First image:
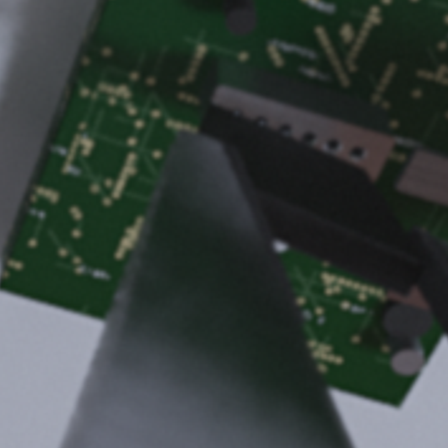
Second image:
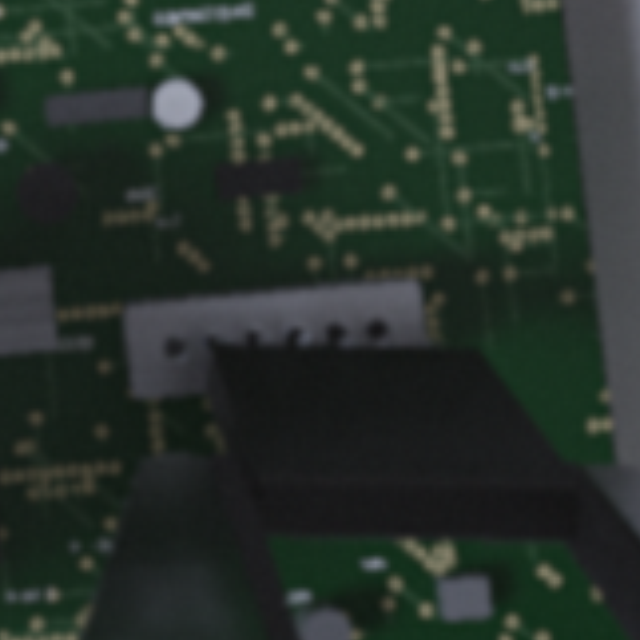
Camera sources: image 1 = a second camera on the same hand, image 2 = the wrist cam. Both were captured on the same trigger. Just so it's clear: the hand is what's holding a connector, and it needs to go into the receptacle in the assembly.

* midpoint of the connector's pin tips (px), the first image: (271, 131)
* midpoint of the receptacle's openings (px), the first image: (297, 134)
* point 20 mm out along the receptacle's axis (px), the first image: (315, 231)
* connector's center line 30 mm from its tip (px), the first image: (319, 228)
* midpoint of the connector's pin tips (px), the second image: (327, 342)
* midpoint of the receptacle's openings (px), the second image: (276, 339)
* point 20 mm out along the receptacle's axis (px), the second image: (309, 361)
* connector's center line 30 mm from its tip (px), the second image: (405, 489)
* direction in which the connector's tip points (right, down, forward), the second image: [0.01, -0.18, 0.98]
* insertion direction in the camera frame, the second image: [0.04, 0.08, 1.00]
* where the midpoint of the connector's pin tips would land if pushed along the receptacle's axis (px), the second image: (323, 340)
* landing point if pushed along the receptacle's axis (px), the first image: (270, 123)
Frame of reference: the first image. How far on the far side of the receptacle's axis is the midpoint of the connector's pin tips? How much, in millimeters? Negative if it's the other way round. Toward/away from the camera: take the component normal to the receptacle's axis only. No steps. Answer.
-2.4
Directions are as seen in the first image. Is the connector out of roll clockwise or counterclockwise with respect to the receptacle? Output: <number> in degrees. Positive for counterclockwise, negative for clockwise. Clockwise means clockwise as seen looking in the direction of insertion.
-7
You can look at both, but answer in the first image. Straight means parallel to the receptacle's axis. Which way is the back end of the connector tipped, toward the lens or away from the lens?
Toward the lens
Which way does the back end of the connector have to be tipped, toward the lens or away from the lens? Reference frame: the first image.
Away from the lens
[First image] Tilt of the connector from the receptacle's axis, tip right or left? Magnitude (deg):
left, 7°
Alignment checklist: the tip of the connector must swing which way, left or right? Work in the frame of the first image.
right
